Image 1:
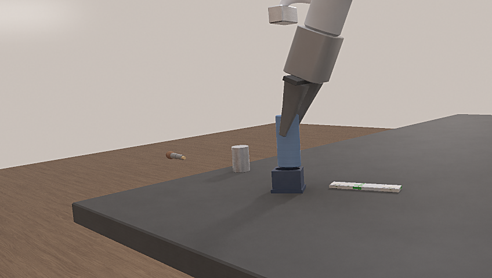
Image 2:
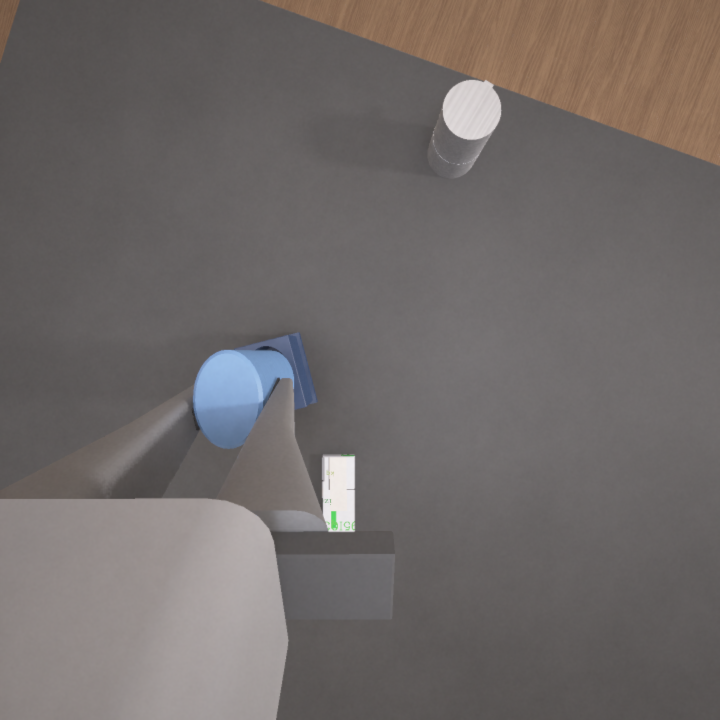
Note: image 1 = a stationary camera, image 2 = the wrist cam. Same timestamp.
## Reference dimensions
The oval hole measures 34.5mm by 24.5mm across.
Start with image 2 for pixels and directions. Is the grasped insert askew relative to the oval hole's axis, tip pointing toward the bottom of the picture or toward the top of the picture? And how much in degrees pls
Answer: 1° down
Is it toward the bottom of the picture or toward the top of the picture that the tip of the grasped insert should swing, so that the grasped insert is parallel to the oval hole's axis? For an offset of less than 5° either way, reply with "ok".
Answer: ok
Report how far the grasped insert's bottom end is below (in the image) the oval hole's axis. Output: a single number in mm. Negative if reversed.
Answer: 2.2
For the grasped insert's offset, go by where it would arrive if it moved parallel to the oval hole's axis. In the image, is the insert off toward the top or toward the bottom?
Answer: Bottom
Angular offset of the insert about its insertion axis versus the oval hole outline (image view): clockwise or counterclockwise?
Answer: clockwise
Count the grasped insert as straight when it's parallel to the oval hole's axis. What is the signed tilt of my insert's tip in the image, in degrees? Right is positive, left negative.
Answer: -2°
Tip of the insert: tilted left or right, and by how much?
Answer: Left by 2°
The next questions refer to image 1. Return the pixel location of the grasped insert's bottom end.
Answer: (289, 166)
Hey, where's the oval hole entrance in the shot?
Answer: (287, 168)
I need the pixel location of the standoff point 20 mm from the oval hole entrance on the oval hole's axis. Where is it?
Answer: (286, 154)
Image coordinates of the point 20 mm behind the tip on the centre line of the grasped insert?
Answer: (288, 151)
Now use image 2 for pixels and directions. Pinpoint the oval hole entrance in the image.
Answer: (270, 377)
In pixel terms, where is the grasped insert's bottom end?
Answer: (272, 382)
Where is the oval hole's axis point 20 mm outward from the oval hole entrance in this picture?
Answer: (260, 381)
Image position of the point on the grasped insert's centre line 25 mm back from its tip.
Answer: (260, 387)
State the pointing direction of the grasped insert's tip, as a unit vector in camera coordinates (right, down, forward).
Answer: [-0.02, -0.02, 1.00]
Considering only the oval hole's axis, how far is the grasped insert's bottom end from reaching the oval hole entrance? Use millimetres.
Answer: 3.1 mm
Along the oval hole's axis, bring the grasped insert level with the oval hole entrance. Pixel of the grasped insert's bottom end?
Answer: (273, 382)
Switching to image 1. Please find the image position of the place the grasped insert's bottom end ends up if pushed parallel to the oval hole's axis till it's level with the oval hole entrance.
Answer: (289, 168)
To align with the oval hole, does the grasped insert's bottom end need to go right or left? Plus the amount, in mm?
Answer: 2.7 mm left
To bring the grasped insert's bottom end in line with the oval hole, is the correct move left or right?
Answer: Left
